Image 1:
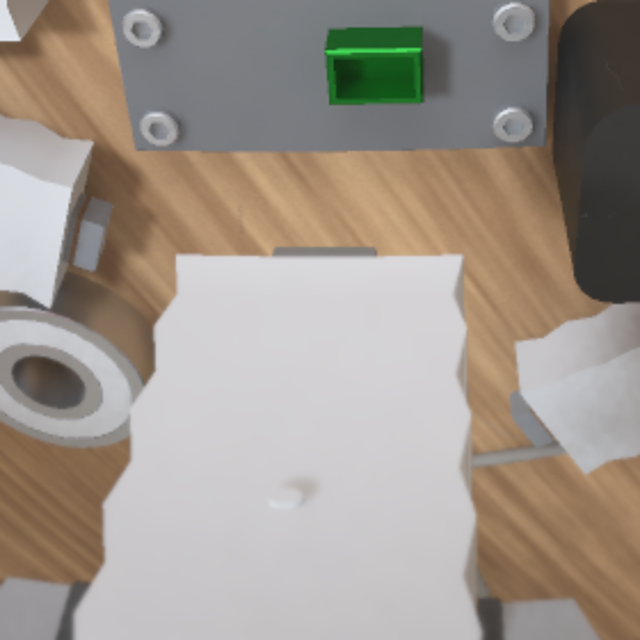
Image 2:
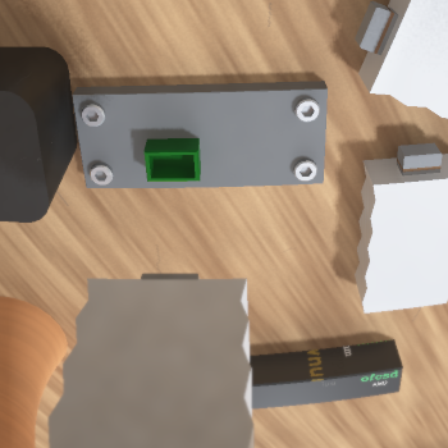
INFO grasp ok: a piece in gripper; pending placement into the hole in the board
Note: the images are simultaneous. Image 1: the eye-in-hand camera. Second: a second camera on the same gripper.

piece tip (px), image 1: [327, 268]
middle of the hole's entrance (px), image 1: [374, 78]
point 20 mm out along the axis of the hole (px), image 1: [368, 154]
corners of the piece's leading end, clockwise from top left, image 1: [276, 246], [374, 246], [377, 288], [283, 288]
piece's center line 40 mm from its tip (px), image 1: [295, 565]
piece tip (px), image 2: [171, 285]
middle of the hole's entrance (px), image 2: [172, 167]
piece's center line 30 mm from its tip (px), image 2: [158, 401]
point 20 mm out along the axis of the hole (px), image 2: [165, 209]
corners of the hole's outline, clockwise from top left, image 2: [148, 155], [193, 154], [195, 178], [151, 178]
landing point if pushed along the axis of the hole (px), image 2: [184, 172]
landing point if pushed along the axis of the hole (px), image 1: [352, 68]
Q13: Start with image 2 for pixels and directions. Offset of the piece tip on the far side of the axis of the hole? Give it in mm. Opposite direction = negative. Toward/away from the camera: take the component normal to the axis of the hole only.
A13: 1.1
